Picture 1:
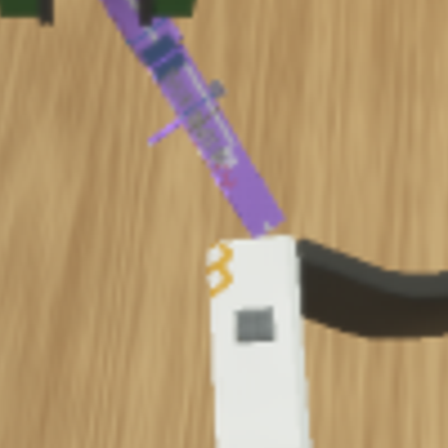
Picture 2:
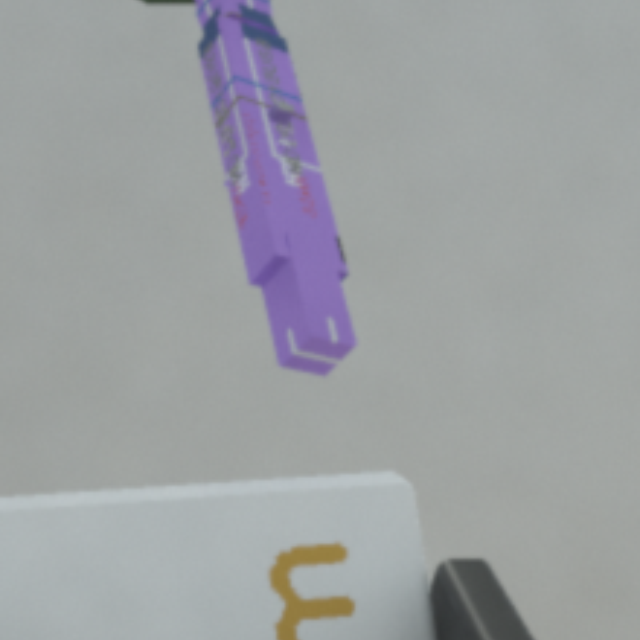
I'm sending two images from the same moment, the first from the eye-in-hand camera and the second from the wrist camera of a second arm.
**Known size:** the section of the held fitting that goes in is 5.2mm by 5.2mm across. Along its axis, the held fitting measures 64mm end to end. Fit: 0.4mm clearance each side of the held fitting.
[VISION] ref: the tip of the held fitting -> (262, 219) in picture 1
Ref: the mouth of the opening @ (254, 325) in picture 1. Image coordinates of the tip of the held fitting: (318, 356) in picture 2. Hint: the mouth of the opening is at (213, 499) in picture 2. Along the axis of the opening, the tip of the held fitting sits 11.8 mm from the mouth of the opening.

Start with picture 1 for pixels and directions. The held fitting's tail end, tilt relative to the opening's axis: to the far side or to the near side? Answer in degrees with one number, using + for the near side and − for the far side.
1
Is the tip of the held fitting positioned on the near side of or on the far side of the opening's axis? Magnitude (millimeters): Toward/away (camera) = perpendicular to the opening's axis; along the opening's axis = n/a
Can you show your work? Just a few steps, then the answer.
Picture 1: tip at (262, 219), opening at (254, 325)
Picture 2: tip at (318, 356), opening at (213, 499)
Let g be the gap along the axis, d the offset away from picture 1's camera, and s the offset to the right in picture 1
s ≈ 2.8 mm
In picture 1 it looks 14.9 mm out along the axis: 0.51 g + 0.86 d - 0.01 s = 14.9
In picture 2 it looks 11.7 mm out along the axis: 0.97 g - 0.05 d + 0.24 s = 11.7
Solving: g = 11.9 mm, d = 10.3 mm
Answer: 10.3 mm to the far side
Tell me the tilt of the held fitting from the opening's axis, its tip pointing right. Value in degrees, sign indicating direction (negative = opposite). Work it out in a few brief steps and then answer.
Tip at (262, 219)
30 mm back along its center line: (187, 94)
If it were straight, that would be at (248, 77)
The difference has a component of 62.7 px left
At about 8.15 px/mm, that's 62.7 / 8.15 = 7.7 mm
Its tail end leans asin(7.7 / 30) = 15° that way, so its tip points right
Answer: 15
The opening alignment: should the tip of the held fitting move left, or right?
left
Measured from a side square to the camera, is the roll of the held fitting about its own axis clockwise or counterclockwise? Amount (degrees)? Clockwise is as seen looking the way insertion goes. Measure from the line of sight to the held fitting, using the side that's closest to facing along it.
Hard to tell from this view: probably between 14° clockwise and 22° counterclockwise. I'd look again from closer, or from another side.
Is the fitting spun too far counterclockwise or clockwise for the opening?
Counterclockwise
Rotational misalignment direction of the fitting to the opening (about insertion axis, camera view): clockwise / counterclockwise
counterclockwise
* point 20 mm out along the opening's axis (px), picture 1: (245, 249)
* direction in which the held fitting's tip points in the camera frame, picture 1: [0.42, 0.32, 0.85]
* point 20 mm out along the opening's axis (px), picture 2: (191, 288)
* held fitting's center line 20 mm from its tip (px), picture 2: (277, 190)
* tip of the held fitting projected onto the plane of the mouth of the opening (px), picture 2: (335, 484)
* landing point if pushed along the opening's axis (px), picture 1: (266, 264)
